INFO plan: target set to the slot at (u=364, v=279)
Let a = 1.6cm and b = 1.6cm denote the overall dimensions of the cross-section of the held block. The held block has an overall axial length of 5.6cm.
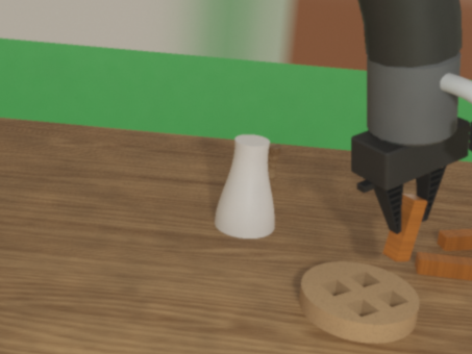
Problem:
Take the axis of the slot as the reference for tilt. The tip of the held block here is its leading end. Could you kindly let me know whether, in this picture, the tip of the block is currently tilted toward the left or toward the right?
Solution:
The tip is tilted toward the left.

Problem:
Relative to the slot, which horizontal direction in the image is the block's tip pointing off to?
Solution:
Left

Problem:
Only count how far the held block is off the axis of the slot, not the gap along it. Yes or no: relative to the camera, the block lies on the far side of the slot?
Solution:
No

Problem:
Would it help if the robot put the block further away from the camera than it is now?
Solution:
Yes

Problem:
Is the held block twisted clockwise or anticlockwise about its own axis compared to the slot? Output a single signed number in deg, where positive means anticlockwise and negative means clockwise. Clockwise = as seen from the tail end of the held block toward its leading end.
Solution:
0

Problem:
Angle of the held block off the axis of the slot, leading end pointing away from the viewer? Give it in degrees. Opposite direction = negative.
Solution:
-9

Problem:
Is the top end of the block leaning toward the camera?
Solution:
No
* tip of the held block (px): (395, 257)
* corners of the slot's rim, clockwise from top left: (348, 276), (365, 271), (381, 282), (364, 287)
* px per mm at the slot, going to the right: 1.1
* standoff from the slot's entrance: 37.0 mm
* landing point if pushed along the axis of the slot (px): (389, 295)
